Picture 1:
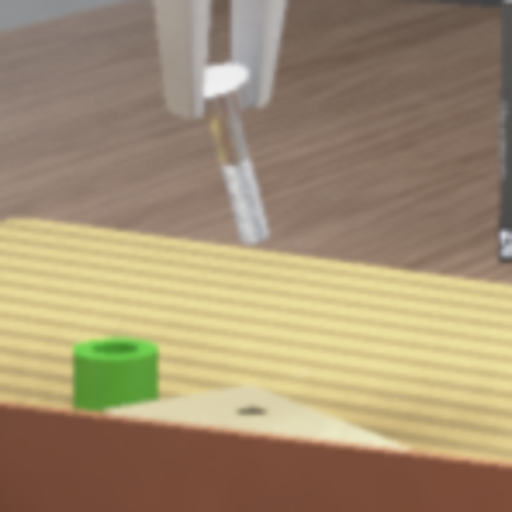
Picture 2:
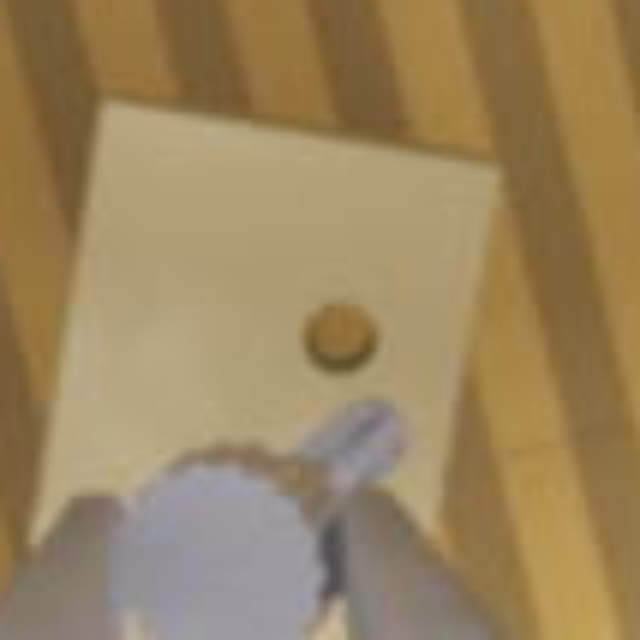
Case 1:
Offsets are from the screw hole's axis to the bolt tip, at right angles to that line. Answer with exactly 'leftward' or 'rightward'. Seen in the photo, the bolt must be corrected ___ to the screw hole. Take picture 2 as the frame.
leftward
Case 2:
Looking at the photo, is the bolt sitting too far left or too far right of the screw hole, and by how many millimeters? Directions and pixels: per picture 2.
Too far right, 1 mm
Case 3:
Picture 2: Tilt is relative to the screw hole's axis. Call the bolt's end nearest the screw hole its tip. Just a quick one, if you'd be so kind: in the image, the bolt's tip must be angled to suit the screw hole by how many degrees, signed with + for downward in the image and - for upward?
+1.5°
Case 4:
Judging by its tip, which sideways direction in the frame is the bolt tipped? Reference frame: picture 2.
Right
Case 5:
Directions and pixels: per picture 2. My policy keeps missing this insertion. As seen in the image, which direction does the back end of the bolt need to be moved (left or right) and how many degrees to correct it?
Right, 19.3 degrees
